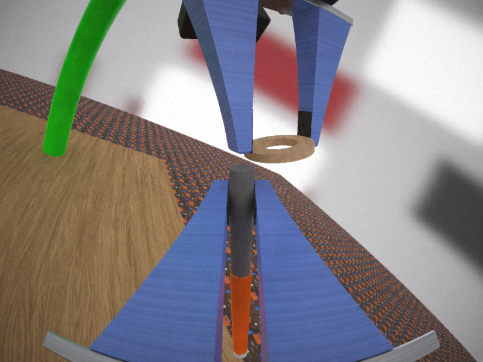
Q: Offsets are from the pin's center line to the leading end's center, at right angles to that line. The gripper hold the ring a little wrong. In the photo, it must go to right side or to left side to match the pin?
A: Left side
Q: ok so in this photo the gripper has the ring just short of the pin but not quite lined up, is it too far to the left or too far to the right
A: too far to the right
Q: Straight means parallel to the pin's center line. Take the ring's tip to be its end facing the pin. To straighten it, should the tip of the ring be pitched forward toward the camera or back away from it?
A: The tip should be pitched forward toward the camera.
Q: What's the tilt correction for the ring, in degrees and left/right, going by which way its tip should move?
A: 7.2° left
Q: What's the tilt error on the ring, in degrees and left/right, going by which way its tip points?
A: 7.2° right
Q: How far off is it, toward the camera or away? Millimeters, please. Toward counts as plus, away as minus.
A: -23.3 mm
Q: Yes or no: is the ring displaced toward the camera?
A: No
